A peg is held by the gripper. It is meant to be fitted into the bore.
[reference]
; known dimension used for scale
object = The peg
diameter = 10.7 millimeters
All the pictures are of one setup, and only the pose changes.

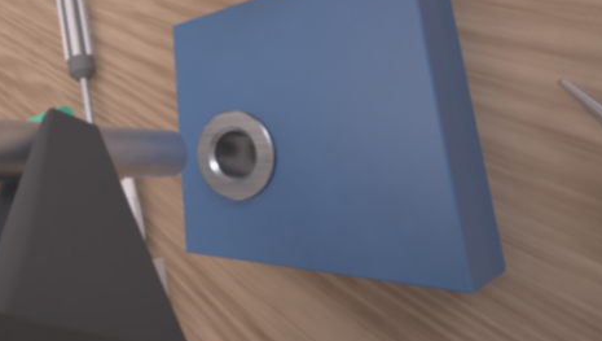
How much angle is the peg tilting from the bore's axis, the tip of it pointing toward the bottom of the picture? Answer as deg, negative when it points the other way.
0.0

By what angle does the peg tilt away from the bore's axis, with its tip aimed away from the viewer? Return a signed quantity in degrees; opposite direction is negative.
0.0

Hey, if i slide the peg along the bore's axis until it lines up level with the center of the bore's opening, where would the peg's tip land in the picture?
(231, 154)

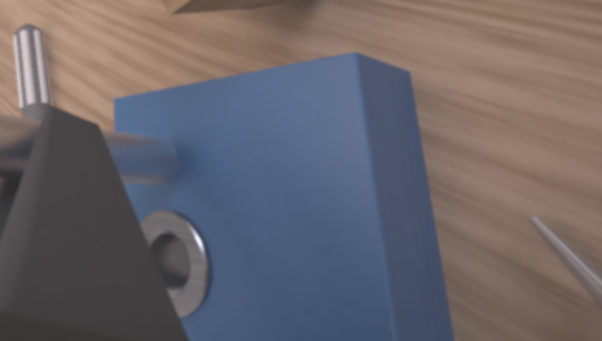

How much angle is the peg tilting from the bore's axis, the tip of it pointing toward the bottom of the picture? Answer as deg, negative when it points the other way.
2.5

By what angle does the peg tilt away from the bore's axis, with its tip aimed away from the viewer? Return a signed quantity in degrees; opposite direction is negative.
5.8

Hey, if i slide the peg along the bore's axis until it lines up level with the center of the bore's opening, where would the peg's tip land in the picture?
(169, 161)
